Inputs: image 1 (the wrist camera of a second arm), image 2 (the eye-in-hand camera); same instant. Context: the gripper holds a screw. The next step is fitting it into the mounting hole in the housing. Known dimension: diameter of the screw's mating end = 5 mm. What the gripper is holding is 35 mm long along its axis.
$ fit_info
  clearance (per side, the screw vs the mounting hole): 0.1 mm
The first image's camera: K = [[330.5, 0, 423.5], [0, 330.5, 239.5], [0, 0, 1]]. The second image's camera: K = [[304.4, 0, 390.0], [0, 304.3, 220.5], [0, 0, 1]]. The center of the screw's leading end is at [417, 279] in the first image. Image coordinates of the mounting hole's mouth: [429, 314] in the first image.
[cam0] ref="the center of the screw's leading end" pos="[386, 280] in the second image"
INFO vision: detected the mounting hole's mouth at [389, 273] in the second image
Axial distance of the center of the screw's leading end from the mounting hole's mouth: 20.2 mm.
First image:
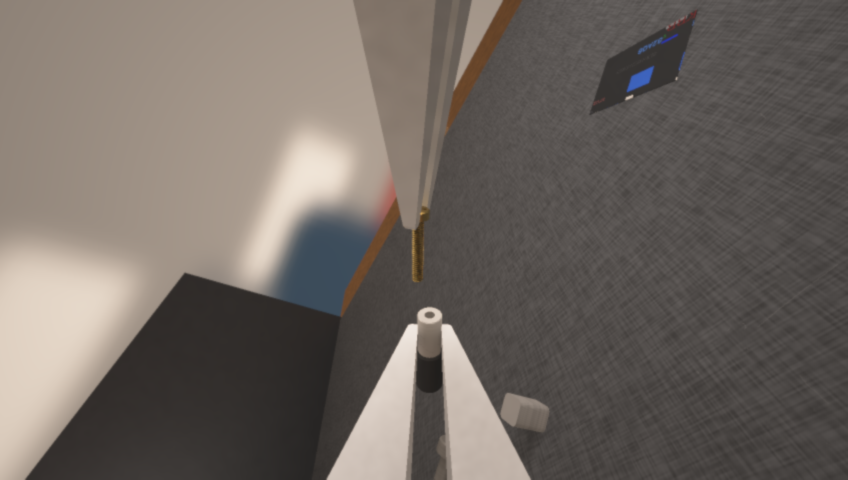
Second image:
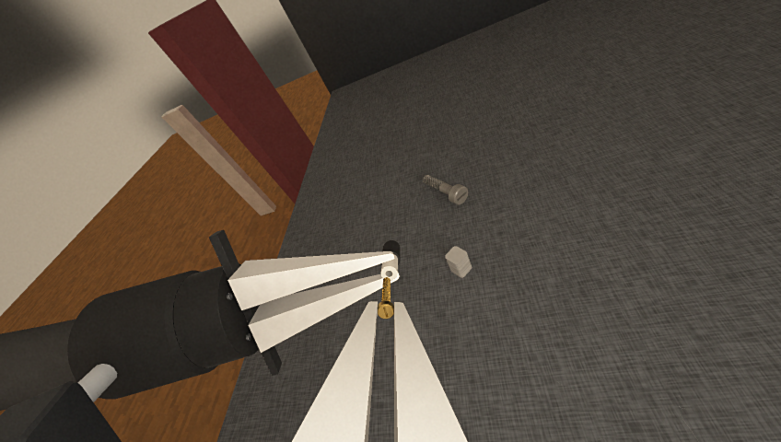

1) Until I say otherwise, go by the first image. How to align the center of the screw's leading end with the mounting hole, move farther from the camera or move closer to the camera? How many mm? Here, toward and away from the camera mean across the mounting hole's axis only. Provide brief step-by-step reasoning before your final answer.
The first image: tip at [417, 279], mounting hole at [429, 314]
The second image: tip at [386, 280], mounting hole at [389, 273]
Let g be the gap along the axis, d the offset away from the first image's camera, and s the offset to the right in the first image
s ≈ -5.6 mm
In the first image it looks 15.9 mm out along the axis: 0.76 g + 0.65 d + 0.01 s = 15.9
In the second image it looks -1.1 mm across the axis (right is positive): 0.93 d + 0.36 s = -1.1
Solving: g = 20.2 mm, d = 1.0 mm
Final answer: 1.0 mm closer
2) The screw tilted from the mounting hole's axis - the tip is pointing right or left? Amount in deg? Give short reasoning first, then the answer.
Tip at [417, 279]
20 mm back along its center line: [418, 240]
If it were straight, that would be at [417, 241]
The difference has a component of 1.1 px right
At about 2.31 px/mm, that's 1.1 / 2.31 = 0.5 mm
Its tail end leans asin(0.5 / 20) = 1° that way, so its tip points left
Final answer: 1° left
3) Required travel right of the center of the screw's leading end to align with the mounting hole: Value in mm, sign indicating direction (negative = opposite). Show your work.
Tip at [417, 279], mounting hole at [429, 314]
Gap along the axis ≈ 20.2 mm
Pushed straight in, it lands at [418, 313]
Its miss has a component of 11.4 px left
Scale that way ≈ 2.05 px/mm
Offset = 11.4 / 2.05 = 5.6 mm
Final answer: 5.6
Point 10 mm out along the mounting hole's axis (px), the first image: [429, 298]
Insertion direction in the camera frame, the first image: [0.01, 0.88, 0.47]
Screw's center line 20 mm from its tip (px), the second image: [386, 297]
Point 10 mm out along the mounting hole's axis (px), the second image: [388, 280]
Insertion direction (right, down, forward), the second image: [0.04, -0.30, 0.95]
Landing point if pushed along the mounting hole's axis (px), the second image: [388, 266]
